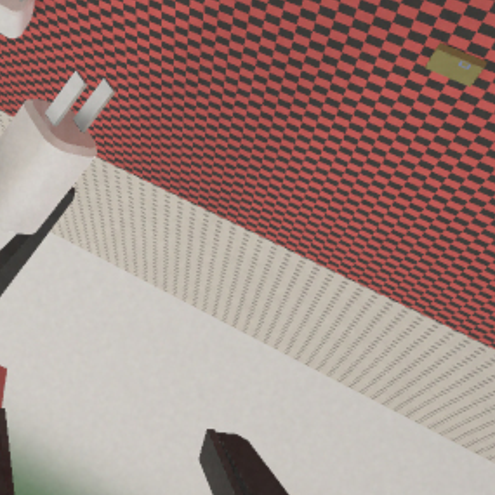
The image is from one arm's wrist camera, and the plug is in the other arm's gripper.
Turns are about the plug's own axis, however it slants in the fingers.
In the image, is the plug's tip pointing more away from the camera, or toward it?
toward
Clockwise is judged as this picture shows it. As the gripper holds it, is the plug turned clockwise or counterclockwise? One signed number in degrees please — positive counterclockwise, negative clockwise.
28.3
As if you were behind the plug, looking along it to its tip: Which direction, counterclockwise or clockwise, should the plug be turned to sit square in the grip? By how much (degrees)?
counterclockwise, 28.3°
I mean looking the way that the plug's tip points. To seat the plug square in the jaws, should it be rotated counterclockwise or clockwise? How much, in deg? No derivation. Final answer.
counterclockwise, 28.3°
